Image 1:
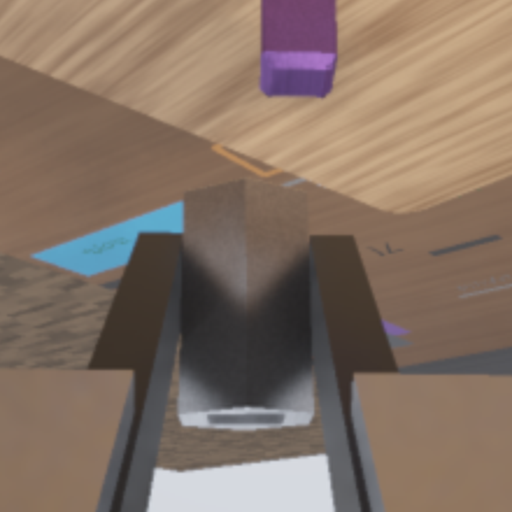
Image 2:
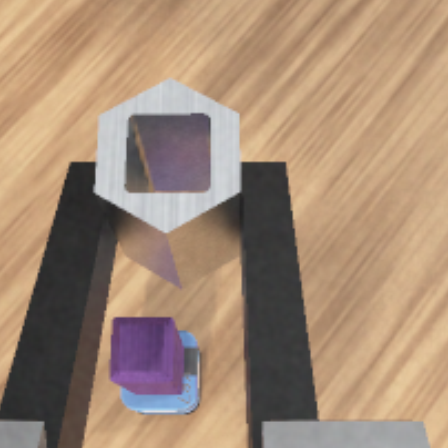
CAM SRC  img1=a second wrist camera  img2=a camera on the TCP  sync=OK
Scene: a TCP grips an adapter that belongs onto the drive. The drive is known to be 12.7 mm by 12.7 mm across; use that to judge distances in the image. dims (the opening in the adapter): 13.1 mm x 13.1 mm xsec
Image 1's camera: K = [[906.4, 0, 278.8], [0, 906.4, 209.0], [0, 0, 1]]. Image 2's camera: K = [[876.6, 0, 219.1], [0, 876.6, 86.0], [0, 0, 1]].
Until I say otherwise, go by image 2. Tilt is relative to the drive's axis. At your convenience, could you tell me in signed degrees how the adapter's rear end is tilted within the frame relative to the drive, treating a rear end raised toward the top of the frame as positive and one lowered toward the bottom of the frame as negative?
+2.9°
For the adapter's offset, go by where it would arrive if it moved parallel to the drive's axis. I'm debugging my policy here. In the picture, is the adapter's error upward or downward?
Upward
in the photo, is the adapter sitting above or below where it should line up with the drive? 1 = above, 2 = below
1
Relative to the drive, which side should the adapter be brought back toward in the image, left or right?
Left
